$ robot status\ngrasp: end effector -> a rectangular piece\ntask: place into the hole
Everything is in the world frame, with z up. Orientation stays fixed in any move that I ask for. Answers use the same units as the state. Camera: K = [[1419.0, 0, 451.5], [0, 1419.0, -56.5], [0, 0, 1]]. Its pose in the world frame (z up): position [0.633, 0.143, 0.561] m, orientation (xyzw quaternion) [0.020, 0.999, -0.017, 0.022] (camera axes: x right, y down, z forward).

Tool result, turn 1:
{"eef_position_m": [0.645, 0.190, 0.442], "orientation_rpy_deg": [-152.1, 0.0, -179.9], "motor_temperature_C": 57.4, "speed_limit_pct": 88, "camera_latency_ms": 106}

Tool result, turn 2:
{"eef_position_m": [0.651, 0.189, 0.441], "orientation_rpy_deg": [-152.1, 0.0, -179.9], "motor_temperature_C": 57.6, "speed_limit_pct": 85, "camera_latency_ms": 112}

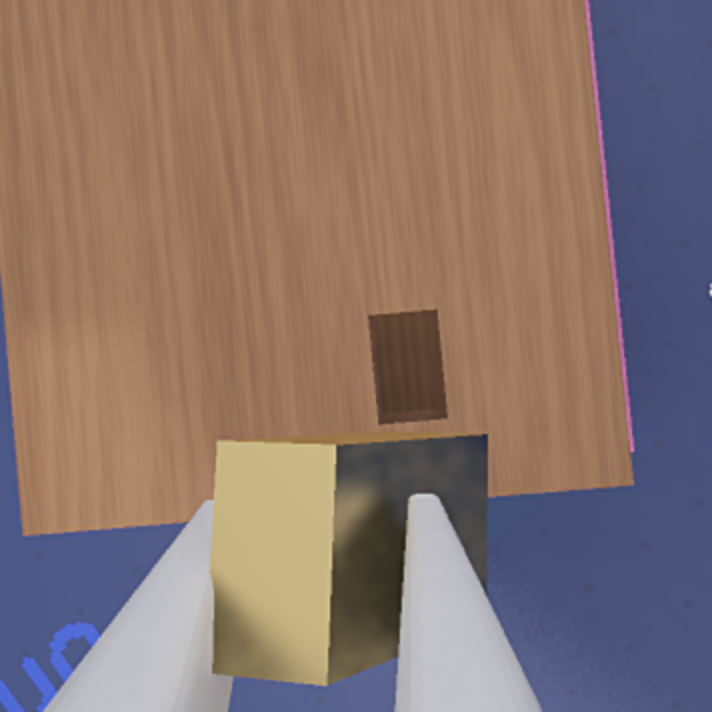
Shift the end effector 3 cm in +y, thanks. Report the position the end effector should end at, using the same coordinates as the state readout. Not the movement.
[0.651, 0.219, 0.441]

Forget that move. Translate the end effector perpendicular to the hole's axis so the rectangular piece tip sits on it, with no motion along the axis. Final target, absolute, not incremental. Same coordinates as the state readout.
[0.661, 0.196, 0.441]
